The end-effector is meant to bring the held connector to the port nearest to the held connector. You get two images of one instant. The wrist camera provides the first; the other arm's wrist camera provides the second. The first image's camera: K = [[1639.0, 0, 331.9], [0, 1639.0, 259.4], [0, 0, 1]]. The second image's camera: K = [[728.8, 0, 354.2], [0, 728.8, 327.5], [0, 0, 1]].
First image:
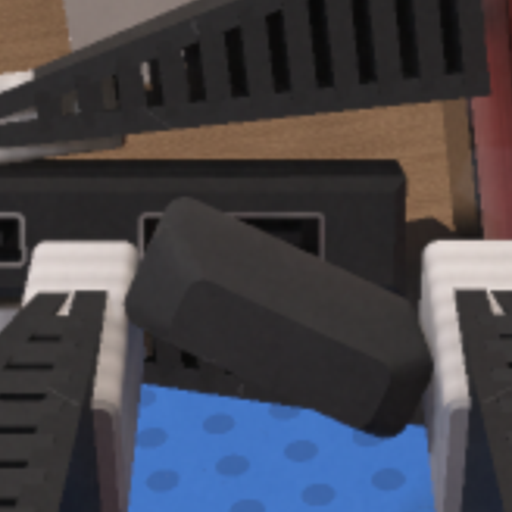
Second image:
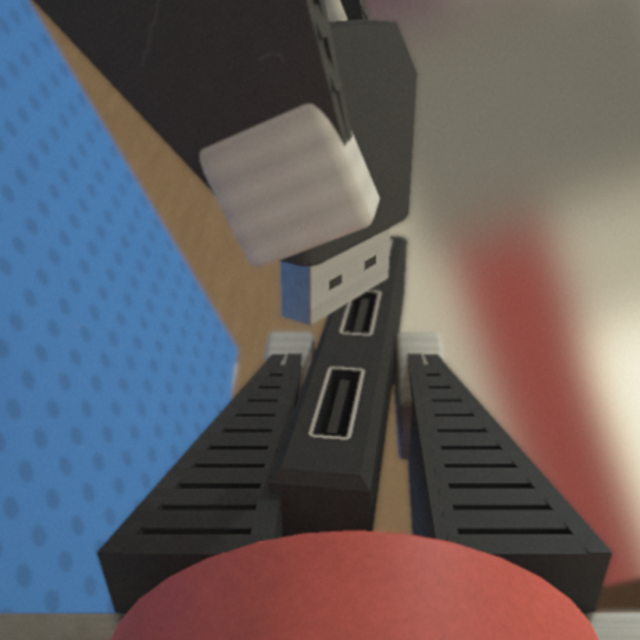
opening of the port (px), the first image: (232, 239)
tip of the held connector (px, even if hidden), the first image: (280, 270)
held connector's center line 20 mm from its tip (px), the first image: (280, 316)
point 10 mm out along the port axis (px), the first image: (229, 257)
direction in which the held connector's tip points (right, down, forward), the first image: [-0.03, -0.19, 0.98]
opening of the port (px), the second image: (338, 400)
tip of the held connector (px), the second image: (338, 297)
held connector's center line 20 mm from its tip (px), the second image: (340, 144)
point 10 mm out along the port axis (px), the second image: (339, 341)
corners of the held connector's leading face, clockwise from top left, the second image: (280, 317), (360, 271), (388, 278), (311, 326)
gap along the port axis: 1.92 cm
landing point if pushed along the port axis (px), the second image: (337, 419)
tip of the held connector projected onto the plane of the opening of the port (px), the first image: (280, 235)

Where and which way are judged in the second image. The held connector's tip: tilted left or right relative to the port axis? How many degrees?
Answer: 0 degrees

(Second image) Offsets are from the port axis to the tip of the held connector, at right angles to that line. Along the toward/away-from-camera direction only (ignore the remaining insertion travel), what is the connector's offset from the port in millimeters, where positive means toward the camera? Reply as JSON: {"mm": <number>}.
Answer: {"mm": 5.2}

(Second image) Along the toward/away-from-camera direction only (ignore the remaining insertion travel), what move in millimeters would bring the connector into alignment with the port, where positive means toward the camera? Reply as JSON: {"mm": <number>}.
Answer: {"mm": -5.2}

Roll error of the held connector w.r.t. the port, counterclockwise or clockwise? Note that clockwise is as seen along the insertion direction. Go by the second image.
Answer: clockwise

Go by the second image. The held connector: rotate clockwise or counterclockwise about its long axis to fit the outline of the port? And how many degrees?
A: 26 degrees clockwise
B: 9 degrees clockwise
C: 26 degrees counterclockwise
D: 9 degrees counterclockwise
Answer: C

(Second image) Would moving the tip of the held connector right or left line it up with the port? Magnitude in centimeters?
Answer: 0.02 cm right

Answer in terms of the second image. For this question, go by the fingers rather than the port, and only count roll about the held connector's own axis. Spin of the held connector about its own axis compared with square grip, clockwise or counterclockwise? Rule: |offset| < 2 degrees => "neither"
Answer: clockwise
